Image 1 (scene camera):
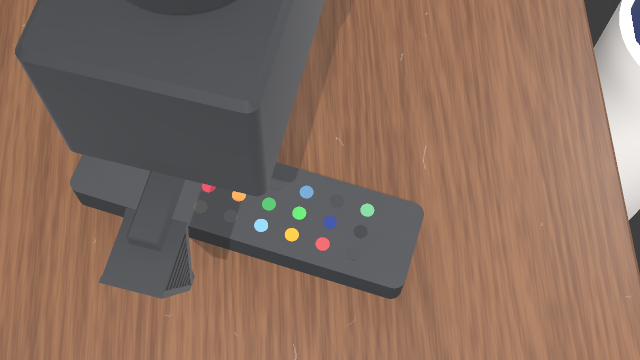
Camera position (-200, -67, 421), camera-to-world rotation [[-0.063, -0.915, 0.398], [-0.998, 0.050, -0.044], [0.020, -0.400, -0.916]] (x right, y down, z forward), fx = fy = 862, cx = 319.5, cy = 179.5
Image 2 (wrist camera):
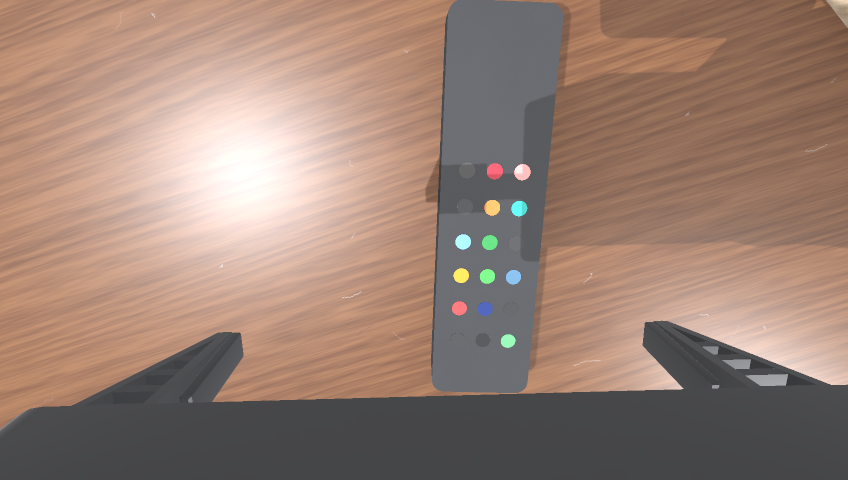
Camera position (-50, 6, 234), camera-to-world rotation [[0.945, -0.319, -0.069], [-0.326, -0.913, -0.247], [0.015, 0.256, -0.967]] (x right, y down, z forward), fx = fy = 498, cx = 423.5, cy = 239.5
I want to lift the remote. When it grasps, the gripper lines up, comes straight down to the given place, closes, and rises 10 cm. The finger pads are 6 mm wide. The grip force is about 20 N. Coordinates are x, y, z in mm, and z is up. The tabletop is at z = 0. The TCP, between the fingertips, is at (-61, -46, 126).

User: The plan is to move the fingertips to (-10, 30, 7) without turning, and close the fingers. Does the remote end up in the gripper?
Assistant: Yes.

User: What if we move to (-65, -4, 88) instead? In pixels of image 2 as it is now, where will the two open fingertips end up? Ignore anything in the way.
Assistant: (213, 163) and (540, 156)

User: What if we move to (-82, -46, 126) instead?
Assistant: (161, 370) and (557, 360)
